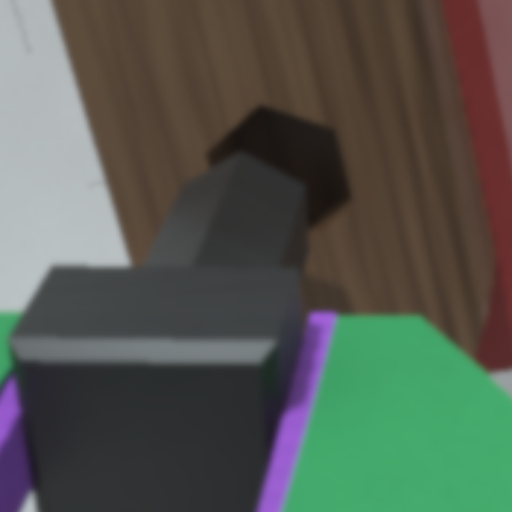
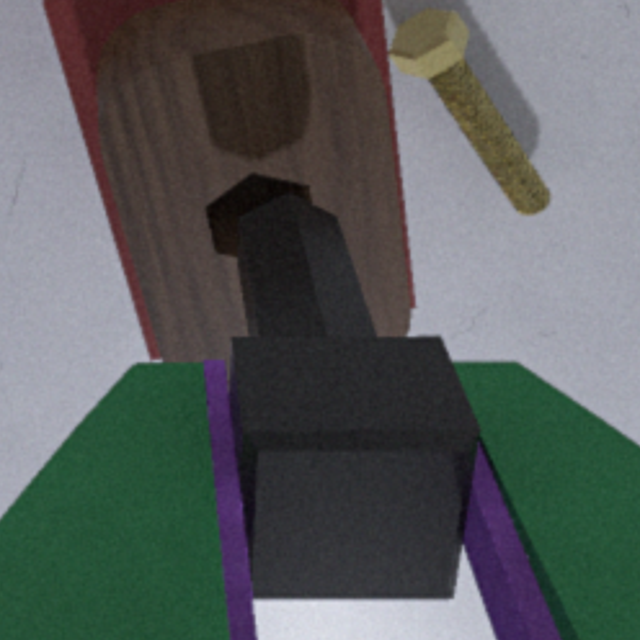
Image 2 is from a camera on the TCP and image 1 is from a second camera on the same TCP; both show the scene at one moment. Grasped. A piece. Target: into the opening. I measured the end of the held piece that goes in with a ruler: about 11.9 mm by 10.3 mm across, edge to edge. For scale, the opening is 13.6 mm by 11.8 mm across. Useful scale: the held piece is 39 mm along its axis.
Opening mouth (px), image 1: (279, 179)
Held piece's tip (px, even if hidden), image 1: (247, 215)
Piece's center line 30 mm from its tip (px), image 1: (179, 392)
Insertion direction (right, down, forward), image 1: [0.11, -0.39, 0.92]
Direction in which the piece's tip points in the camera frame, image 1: [0.05, -0.49, 0.87]
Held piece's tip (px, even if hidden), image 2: (285, 237)
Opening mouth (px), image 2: (261, 219)
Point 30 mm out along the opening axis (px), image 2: (316, 433)
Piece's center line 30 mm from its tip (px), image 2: (334, 439)
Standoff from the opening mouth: 5 mm
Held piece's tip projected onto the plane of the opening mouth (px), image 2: (277, 207)
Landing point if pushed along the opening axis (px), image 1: (260, 197)
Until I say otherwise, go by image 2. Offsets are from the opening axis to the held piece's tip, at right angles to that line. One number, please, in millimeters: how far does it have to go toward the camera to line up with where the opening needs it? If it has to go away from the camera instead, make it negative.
-1 mm
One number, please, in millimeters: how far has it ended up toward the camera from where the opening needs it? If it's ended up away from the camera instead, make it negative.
+1 mm
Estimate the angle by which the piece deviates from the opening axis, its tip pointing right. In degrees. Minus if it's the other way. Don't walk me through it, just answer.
1
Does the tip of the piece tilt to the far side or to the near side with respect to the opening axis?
Far side
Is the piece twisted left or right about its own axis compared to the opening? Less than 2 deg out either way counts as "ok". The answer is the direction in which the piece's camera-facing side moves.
Right
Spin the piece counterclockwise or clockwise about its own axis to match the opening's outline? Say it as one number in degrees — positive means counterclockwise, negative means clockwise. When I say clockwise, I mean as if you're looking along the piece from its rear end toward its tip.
12
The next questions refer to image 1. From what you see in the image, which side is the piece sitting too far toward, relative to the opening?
The left
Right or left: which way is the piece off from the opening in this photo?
It's off to the left.
